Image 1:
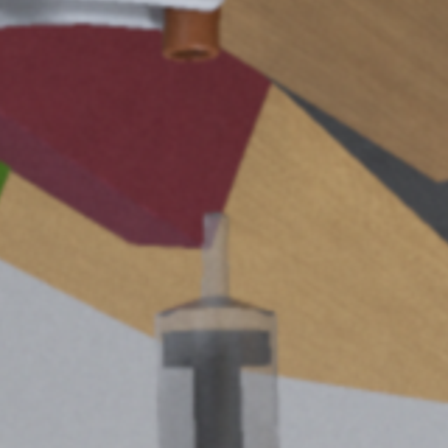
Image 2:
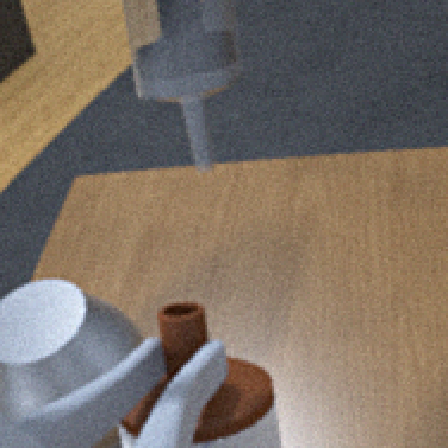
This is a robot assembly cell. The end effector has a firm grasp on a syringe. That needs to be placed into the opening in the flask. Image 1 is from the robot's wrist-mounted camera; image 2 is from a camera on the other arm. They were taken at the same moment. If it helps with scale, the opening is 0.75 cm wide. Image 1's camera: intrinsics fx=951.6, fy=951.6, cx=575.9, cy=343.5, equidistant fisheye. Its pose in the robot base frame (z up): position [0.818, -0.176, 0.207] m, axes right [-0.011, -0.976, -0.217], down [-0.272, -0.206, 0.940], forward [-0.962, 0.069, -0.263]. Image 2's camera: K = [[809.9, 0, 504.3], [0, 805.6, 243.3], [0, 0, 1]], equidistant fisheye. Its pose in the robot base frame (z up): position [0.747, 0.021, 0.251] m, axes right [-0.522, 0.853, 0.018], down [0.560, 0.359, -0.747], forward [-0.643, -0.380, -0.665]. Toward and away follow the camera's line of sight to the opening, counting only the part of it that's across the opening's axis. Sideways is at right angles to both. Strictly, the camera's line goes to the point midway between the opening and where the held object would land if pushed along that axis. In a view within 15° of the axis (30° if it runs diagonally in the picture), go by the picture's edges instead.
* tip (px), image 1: [216, 215]
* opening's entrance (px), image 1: [190, 54]
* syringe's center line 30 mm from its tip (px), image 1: [217, 382]
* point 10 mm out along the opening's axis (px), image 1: [189, 111]
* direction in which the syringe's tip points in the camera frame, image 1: [-0.03, -1.00, 0.04]
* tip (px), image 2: [206, 169]
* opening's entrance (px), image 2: [180, 309]
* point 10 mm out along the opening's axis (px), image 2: [174, 264]
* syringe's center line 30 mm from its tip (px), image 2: [182, 26]
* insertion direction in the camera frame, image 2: [0.00, 0.95, 0.30]
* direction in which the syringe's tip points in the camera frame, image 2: [0.07, 0.92, 0.39]
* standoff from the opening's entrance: 28 mm
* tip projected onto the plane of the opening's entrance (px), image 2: [219, 294]
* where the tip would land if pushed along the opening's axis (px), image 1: [216, 66]
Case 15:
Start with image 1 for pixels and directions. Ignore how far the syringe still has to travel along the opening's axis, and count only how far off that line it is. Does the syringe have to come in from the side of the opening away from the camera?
Yes
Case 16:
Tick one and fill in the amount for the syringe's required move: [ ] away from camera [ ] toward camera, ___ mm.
Toward camera, 10 mm
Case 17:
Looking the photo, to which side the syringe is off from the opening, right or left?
Right
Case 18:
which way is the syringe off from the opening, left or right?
right
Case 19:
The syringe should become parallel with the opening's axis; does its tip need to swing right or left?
left
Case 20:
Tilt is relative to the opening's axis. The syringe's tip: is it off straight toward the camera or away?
Away, by 6°.
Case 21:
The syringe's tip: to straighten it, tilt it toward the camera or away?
Toward, by 6°.
